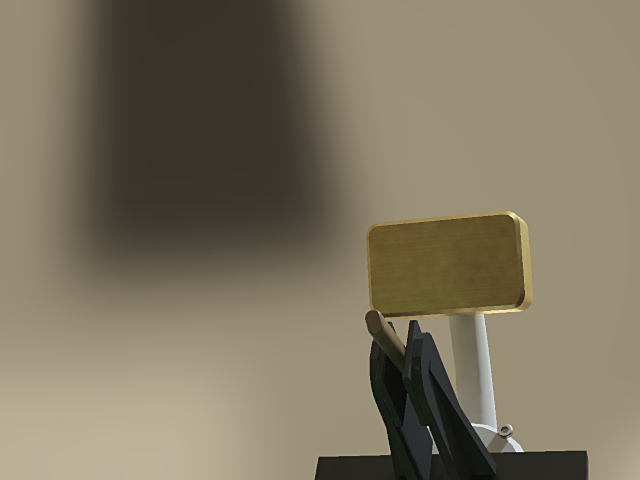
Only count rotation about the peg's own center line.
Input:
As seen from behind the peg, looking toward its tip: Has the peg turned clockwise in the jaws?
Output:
Yes
